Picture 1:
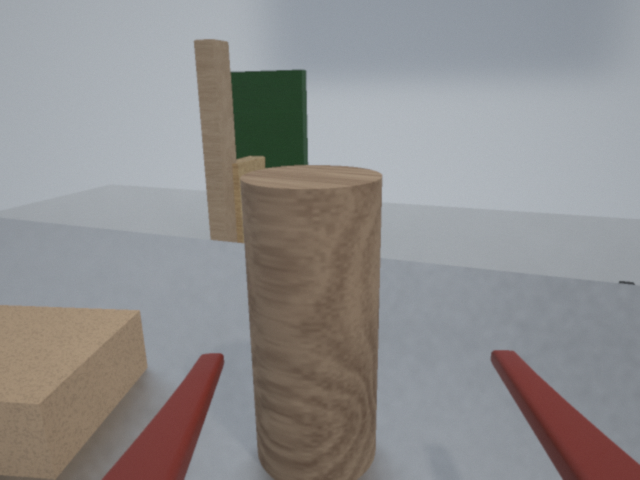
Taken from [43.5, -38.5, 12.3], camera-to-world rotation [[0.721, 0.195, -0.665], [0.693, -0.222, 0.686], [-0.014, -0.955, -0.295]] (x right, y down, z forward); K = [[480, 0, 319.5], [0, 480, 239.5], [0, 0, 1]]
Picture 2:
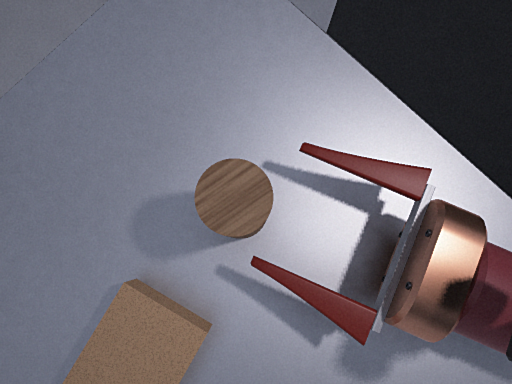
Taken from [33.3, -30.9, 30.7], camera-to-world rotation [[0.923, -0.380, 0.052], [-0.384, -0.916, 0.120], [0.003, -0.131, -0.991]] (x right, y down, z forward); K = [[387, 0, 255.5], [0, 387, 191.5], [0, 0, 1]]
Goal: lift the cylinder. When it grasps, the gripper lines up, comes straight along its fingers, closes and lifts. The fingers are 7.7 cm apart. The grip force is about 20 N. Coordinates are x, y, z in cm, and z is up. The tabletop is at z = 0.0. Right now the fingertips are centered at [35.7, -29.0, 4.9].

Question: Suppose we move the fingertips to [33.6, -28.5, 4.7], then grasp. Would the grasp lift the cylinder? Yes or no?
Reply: Yes
